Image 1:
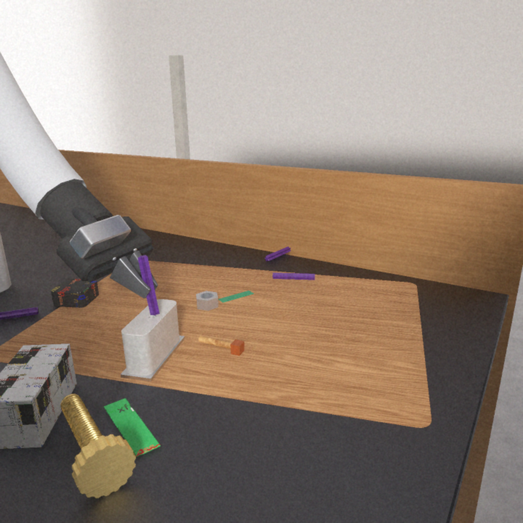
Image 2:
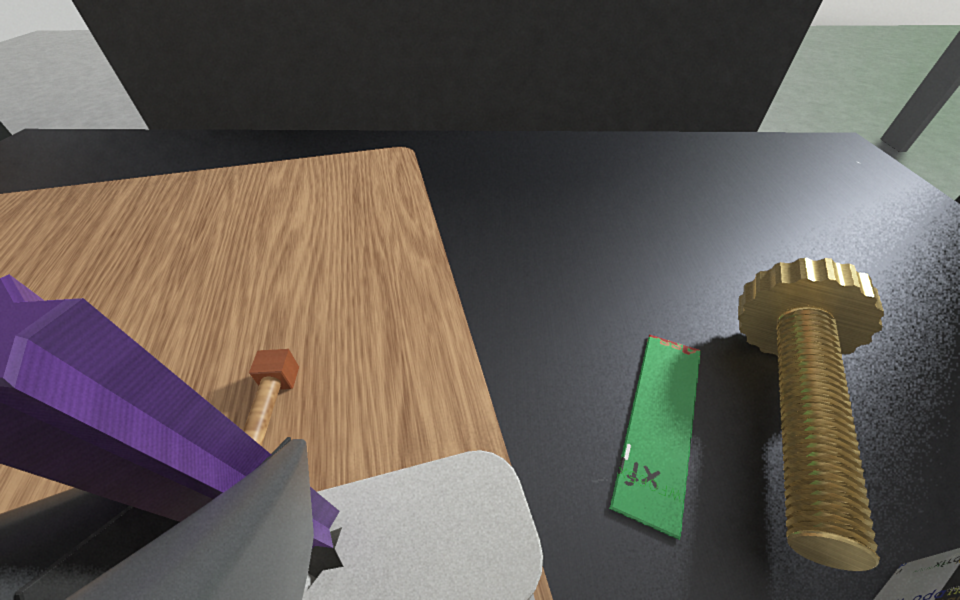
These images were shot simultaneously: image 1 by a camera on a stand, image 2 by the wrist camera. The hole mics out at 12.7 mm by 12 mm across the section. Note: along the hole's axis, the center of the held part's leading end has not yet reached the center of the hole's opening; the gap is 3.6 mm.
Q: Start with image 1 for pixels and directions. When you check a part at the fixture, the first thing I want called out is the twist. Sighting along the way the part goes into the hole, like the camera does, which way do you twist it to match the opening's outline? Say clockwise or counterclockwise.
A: counterclockwise

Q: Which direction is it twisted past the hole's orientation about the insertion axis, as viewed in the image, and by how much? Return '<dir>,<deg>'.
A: clockwise,15

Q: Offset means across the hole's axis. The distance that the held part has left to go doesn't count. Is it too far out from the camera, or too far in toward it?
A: Too far in toward the camera, 2.3 mm.

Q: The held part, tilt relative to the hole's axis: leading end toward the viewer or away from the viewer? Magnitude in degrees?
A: 3° toward

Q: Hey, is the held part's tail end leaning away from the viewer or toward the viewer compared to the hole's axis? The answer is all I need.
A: Away

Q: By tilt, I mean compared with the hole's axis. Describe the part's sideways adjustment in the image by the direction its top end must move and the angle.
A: Right, 6°

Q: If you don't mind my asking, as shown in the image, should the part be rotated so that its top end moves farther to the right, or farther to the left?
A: Its top end should move 6° farther to the right.

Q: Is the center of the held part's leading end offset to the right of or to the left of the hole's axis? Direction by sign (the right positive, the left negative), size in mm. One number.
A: 3.1
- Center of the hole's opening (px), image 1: (152, 316)
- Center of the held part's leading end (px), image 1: (155, 314)
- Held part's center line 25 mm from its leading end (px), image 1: (151, 295)
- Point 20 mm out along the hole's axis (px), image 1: (151, 301)
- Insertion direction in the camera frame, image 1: [0.01, 0.94, 0.34]
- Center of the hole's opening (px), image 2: (317, 553)
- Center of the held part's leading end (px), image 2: (314, 529)
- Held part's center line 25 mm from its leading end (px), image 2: (268, 503)
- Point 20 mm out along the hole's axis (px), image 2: (282, 526)
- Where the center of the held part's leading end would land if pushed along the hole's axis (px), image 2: (319, 533)
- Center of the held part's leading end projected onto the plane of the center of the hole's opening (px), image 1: (155, 316)
